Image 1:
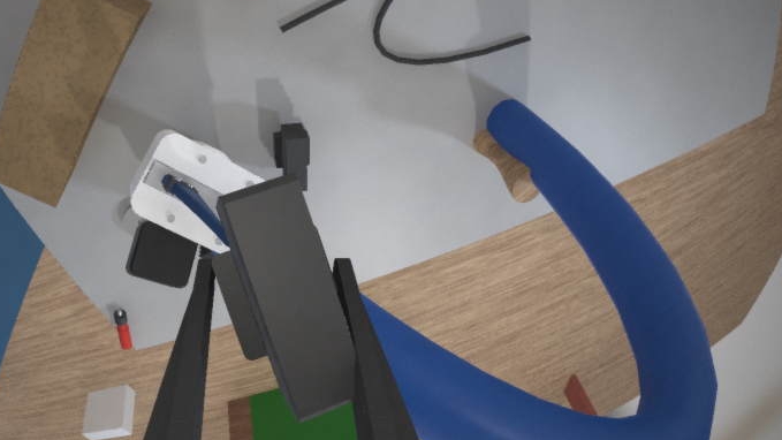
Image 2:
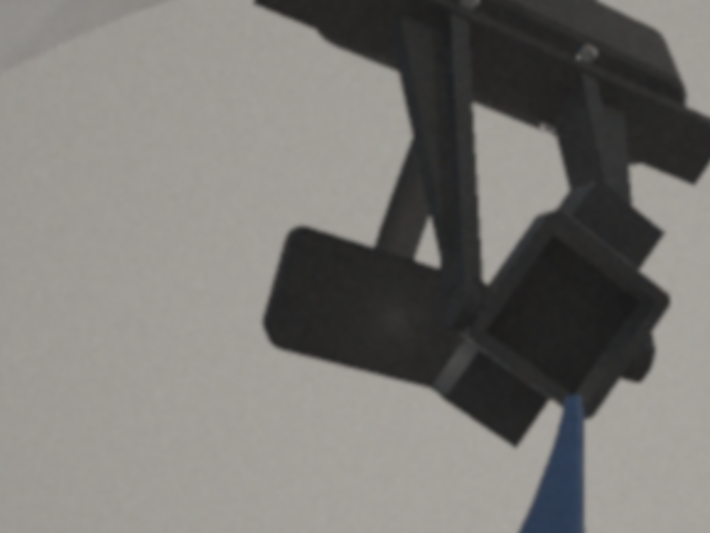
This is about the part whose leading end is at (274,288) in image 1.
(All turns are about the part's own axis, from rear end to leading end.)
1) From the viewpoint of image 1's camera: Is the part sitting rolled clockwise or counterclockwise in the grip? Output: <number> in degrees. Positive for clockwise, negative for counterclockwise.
-19
